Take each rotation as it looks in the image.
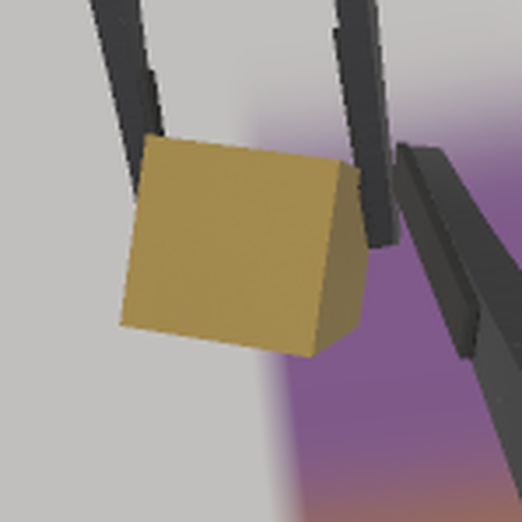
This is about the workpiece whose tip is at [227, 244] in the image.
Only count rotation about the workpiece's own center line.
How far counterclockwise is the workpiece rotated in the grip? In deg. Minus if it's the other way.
-17

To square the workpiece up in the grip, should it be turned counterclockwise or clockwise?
Counterclockwise
